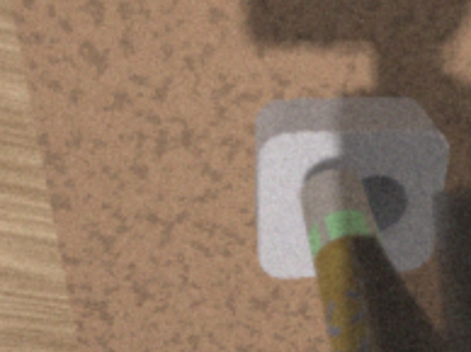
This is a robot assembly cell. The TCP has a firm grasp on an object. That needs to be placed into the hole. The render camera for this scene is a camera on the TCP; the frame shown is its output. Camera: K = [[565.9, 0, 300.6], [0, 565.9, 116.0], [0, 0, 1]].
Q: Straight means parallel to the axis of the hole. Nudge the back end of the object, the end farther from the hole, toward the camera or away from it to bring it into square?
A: Toward the camera
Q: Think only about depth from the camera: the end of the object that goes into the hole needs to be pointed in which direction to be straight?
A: Away from the camera
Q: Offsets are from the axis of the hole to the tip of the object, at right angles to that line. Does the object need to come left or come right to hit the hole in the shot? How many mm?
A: Right, 8.5 mm
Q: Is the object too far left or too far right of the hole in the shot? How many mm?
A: Left, 8.5 mm
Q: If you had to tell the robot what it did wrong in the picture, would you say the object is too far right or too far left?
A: I'd say it's too far left.
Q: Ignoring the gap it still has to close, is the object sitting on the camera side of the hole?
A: Yes
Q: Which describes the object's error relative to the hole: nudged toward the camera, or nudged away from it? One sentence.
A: It's nudged toward the camera.
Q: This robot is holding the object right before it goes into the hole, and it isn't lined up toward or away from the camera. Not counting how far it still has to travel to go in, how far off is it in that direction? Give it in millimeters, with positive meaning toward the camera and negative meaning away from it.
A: +14.7 mm
